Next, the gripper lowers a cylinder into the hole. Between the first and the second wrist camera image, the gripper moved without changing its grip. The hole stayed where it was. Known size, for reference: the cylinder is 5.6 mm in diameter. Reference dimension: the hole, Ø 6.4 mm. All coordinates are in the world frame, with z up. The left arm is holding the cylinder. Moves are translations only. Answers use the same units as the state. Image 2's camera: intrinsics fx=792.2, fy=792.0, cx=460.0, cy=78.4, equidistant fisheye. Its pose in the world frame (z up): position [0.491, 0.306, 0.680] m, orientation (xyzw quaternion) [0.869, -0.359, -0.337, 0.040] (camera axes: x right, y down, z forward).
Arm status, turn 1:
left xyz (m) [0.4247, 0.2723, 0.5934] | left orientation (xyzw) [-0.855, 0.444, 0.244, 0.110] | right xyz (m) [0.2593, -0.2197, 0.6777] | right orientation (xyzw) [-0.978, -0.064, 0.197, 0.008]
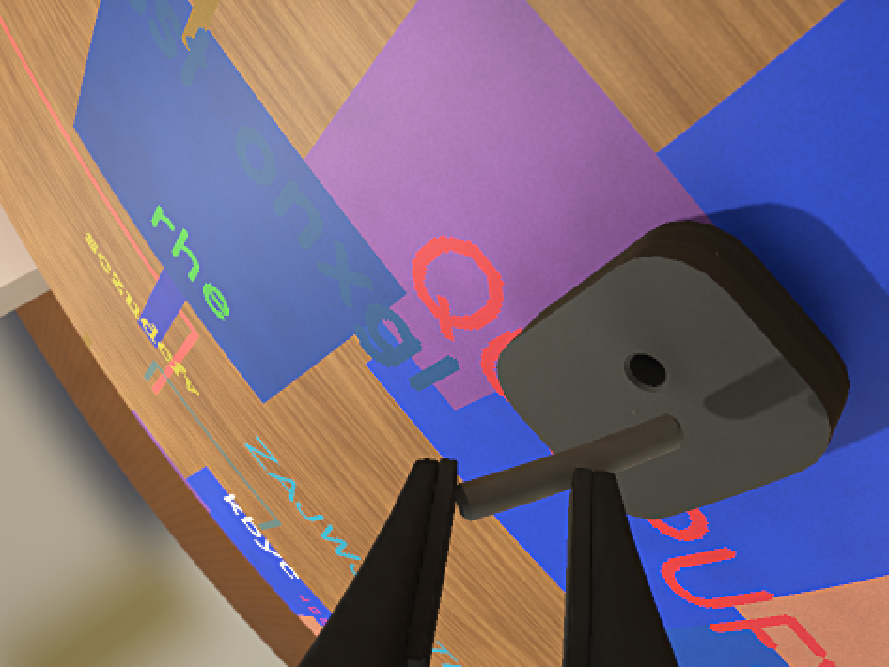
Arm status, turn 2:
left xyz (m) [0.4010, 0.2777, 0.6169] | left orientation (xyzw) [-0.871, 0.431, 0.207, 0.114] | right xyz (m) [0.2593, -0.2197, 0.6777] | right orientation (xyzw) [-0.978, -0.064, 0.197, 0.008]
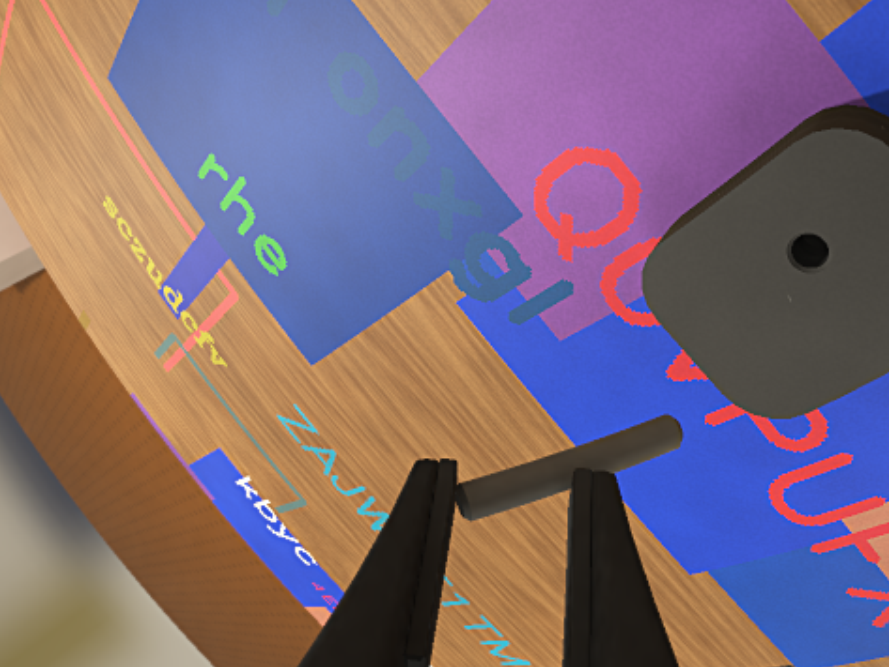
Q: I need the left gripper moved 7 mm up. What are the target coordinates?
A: [0.4010, 0.2777, 0.6239]
